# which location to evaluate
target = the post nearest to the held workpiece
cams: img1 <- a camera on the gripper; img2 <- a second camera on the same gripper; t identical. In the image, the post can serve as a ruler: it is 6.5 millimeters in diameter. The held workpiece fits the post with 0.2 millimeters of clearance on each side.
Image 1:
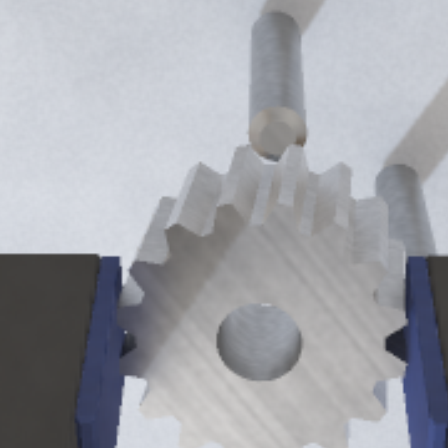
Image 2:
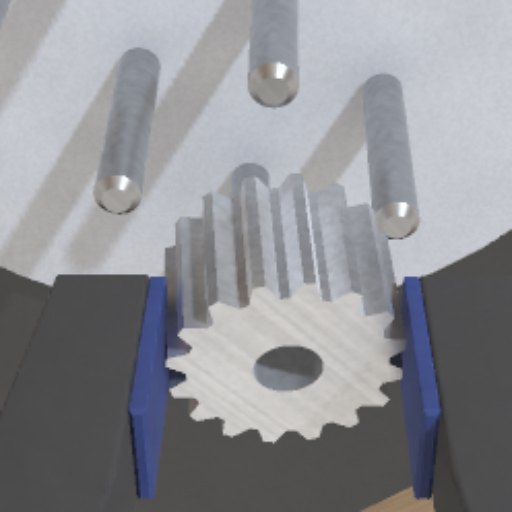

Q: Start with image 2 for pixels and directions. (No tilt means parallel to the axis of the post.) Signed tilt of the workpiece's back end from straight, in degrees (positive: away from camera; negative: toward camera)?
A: +5°
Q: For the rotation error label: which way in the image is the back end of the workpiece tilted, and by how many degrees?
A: Right, 5°
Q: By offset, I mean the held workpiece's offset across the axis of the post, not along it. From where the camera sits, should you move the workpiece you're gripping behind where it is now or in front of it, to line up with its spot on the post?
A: In front
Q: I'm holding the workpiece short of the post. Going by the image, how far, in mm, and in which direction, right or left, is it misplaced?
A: 1 mm, right
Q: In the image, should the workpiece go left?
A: Yes
